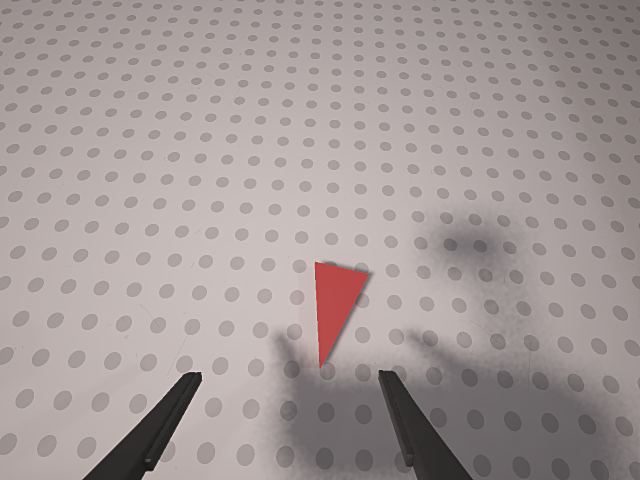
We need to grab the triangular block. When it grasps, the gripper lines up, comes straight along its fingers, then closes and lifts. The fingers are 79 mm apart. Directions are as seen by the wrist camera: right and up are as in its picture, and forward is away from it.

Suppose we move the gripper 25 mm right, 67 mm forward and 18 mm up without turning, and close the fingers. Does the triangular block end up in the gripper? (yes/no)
no
